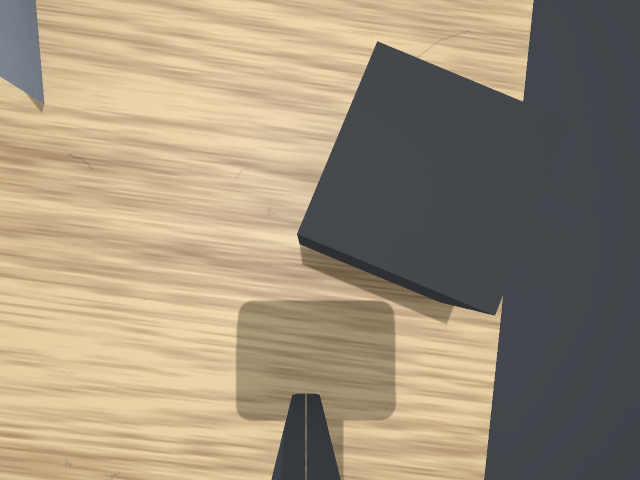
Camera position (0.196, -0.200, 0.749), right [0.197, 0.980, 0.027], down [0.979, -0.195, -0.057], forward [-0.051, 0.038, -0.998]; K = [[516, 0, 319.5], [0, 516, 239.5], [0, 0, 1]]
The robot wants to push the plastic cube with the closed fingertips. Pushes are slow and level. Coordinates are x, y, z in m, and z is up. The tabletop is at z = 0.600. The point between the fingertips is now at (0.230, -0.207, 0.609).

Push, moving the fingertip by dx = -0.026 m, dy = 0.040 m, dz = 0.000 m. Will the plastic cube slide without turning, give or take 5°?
No
